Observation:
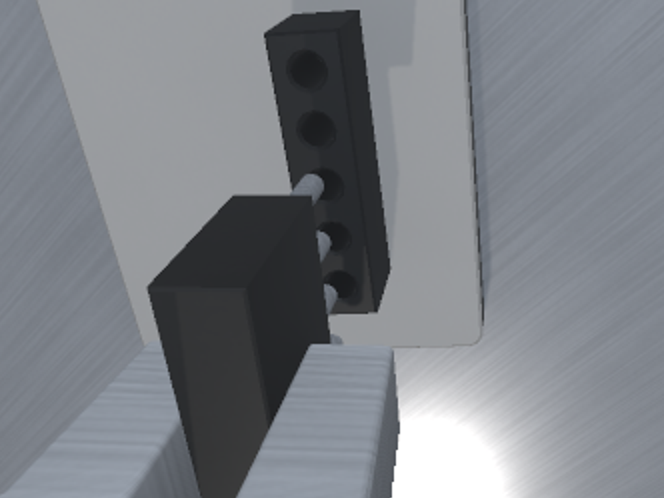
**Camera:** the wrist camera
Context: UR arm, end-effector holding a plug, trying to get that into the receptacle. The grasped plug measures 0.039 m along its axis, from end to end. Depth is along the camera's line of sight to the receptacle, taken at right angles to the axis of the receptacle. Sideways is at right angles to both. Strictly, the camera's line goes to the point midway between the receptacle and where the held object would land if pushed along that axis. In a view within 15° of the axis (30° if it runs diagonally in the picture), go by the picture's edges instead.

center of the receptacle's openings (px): (325, 186)
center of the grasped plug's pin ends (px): (326, 294)
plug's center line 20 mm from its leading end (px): (288, 370)
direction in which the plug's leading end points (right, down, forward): [0.10, -0.51, 0.85]
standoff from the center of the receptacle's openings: 0.98 cm
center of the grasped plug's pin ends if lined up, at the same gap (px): (310, 211)
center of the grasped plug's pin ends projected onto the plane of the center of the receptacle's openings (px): (339, 265)

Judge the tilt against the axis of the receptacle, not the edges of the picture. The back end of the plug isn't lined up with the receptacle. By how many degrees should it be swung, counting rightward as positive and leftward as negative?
+2°

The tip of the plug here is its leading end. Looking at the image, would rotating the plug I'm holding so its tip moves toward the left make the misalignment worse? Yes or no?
No

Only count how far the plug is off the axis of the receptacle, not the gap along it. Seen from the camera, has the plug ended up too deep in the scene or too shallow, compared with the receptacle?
Too deep

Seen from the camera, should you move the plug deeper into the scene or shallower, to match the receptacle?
Shallower

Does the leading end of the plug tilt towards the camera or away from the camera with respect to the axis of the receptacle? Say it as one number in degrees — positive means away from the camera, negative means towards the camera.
-1

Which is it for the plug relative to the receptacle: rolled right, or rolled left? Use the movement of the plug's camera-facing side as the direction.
right

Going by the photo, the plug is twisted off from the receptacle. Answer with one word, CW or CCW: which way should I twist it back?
CCW

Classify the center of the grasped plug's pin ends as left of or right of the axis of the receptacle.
right

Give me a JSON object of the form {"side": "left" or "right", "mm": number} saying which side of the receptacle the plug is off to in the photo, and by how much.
{"side": "right", "mm": 6.9}
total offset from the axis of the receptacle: 1.24 cm
